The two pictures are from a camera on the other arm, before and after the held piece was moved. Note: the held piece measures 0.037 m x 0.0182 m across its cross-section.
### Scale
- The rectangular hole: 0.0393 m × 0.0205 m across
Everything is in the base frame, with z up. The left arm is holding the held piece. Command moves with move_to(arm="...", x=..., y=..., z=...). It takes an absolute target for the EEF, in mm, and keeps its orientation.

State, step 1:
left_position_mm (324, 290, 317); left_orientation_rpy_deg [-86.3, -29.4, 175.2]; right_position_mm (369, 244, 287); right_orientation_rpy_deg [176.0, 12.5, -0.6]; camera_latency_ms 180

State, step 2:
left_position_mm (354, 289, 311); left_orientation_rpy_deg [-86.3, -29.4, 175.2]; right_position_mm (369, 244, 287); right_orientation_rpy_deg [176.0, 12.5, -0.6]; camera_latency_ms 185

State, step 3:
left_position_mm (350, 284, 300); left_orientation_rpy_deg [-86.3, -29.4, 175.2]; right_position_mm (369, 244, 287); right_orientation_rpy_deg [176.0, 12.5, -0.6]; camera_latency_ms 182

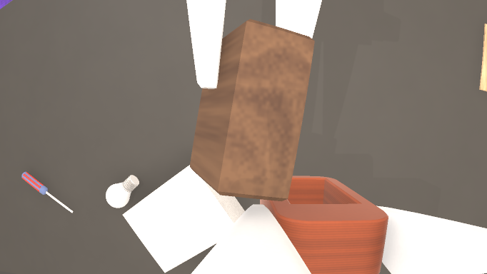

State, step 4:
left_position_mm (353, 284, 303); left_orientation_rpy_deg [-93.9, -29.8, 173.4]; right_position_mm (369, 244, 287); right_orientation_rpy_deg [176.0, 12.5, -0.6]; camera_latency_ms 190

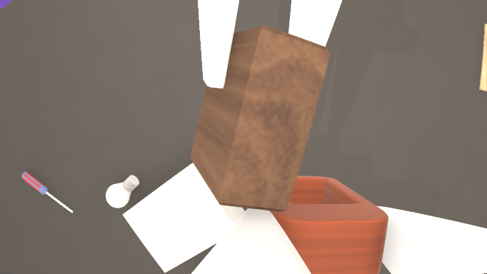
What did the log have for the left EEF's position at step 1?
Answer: (324, 290, 317)

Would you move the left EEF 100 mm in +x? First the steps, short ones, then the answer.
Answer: Now at (353, 284, 303)
Move by (100, 0, 0)
x: 353 + 100 = 453
y: 284 + 0 = 284
z: 303 + 0 = 303
Final answer: move_to(arm="left", x=453, y=284, z=303)

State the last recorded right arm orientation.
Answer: [176.0, 12.5, -0.6]
